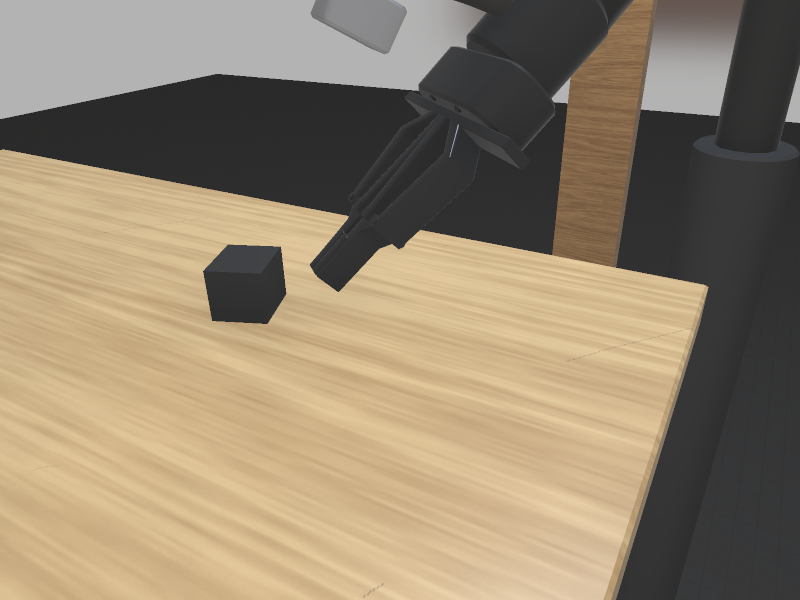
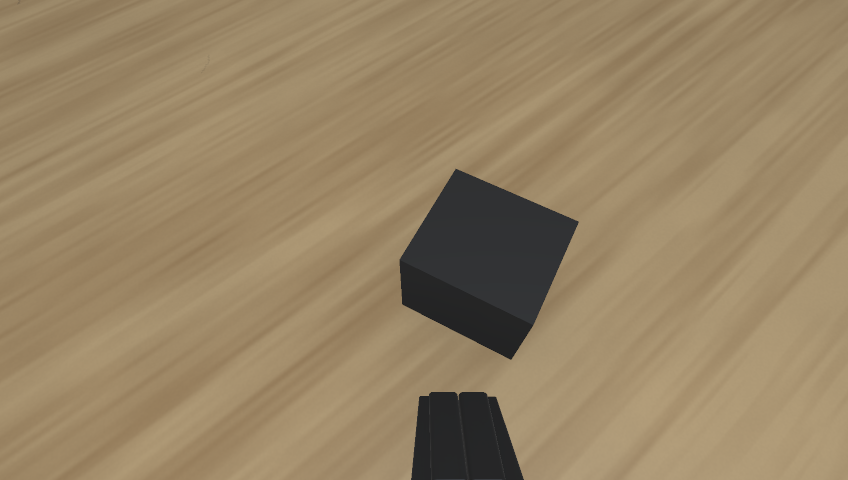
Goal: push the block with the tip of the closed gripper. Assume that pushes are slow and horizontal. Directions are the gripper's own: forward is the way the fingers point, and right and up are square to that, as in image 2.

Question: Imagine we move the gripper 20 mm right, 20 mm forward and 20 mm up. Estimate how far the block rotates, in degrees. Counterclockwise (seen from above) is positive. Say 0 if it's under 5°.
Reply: 29

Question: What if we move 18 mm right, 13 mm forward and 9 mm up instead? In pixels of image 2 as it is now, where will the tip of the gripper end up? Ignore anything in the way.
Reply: (522, 365)
